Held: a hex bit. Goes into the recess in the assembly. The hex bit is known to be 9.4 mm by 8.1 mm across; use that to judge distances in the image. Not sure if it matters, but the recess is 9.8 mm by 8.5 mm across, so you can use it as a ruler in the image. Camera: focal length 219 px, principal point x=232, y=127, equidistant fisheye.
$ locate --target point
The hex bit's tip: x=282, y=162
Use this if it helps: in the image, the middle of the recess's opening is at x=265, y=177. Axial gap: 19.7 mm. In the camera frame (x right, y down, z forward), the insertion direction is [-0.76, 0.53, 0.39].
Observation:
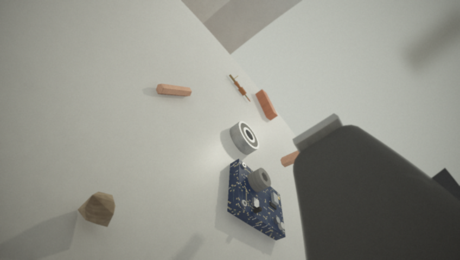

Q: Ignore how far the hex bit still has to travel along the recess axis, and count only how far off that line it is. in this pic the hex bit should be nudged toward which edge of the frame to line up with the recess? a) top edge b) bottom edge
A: b
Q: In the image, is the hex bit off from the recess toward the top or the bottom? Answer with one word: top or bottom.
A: top
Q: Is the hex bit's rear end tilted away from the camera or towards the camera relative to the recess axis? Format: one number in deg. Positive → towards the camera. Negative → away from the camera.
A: +8
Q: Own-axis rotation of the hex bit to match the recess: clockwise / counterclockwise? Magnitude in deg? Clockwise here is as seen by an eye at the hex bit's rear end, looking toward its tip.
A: Hard to tell from this view: somewhere between 30° clockwise and 14° counterclockwise. I'd look again from closer, or from another side.
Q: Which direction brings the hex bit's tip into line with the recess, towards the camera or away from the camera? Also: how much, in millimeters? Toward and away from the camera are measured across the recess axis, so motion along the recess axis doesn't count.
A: Unclear from this view: somewhere between 6.0 mm towards and 4.0 mm away. A closer look or another angle would help.
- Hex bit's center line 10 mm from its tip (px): x=292, y=158
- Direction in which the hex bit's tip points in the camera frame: [-0.72, 0.43, 0.54]
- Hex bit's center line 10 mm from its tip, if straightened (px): x=292, y=156
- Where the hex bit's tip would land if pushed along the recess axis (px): x=264, y=172
